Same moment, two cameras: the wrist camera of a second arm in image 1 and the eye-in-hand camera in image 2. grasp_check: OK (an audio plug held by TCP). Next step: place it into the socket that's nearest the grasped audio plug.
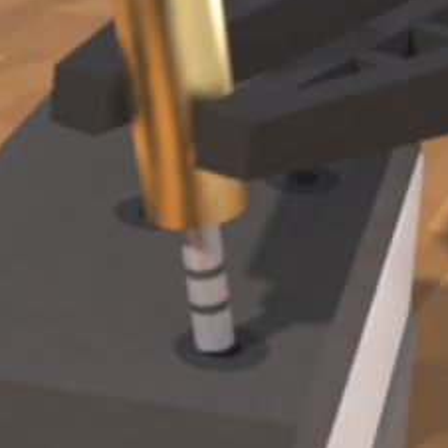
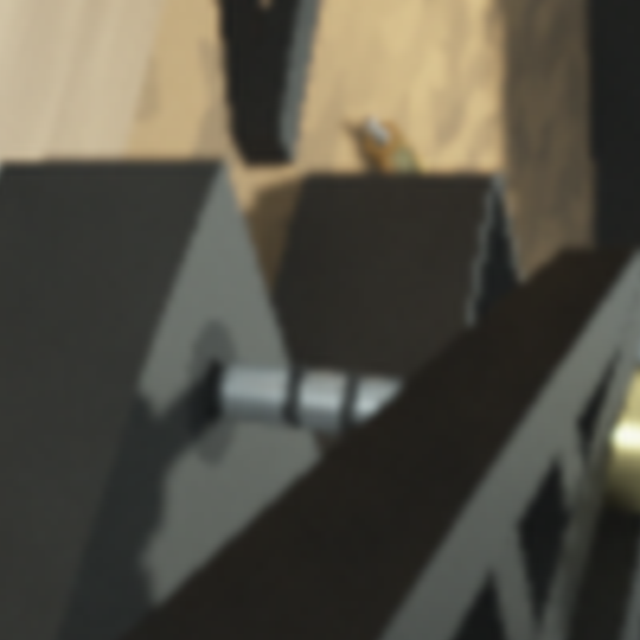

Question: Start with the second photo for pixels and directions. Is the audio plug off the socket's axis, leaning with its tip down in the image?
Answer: no
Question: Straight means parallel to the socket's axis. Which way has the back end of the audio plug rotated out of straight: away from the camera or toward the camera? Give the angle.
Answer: Away from the camera, 7.2°
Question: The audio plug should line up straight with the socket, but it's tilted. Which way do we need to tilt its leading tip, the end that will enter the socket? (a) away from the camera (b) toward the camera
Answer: a
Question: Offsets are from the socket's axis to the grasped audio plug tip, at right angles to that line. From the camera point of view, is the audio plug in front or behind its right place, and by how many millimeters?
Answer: Behind, 1 mm
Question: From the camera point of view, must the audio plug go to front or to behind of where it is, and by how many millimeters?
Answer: To front, 1 mm
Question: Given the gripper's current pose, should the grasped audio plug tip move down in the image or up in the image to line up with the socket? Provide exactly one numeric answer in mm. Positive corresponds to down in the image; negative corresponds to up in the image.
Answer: 0
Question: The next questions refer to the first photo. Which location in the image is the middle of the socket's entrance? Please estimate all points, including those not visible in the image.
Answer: (221, 347)
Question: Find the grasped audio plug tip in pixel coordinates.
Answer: (215, 347)
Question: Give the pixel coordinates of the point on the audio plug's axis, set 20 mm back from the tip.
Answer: (187, 143)
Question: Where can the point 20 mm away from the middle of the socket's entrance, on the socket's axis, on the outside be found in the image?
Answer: (228, 145)
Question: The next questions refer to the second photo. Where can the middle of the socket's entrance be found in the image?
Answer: (214, 392)
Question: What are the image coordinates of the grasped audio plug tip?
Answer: (223, 389)
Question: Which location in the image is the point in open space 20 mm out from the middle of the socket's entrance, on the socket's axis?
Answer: (535, 399)
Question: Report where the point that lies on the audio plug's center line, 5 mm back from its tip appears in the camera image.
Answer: (301, 398)
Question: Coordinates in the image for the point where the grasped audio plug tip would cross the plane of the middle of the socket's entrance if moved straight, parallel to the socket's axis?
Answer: (218, 389)
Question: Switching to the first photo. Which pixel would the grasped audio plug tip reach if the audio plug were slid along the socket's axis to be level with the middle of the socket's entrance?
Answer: (215, 350)
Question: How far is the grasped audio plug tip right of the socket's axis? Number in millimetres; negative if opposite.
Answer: -1
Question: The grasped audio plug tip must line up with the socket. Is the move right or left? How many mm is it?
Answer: 1 mm right
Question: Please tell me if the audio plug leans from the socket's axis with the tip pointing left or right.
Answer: right
